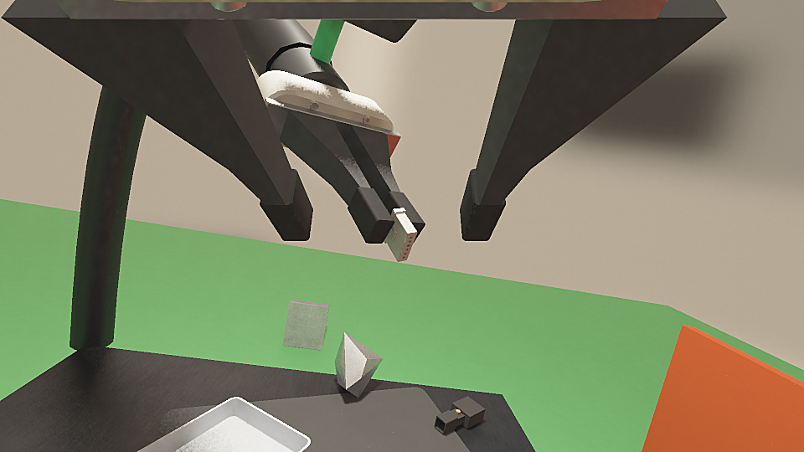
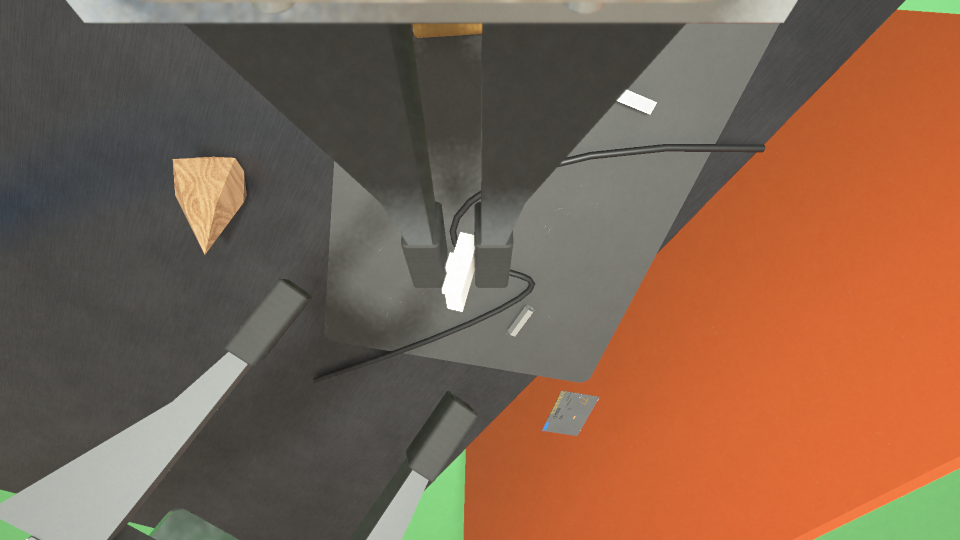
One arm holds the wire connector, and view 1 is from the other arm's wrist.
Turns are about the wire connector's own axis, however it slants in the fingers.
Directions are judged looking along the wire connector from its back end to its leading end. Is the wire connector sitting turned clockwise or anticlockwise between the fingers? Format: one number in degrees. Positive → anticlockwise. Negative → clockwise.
-14
